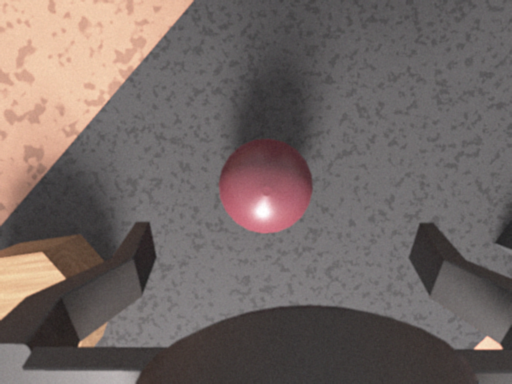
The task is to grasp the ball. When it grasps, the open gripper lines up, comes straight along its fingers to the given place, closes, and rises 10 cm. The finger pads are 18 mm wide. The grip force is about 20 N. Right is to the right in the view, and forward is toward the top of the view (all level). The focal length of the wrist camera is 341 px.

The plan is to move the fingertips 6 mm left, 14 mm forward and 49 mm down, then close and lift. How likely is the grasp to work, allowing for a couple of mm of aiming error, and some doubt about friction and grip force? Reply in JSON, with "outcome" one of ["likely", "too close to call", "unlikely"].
{"outcome": "likely"}

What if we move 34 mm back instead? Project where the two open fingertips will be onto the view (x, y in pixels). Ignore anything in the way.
[156, 321] and [409, 323]

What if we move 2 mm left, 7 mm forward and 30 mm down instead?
[168, 209] and [382, 209]

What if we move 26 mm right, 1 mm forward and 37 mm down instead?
[228, 220] and [431, 220]

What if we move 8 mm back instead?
[154, 259] and [412, 260]

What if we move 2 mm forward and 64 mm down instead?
[187, 208] and [363, 209]
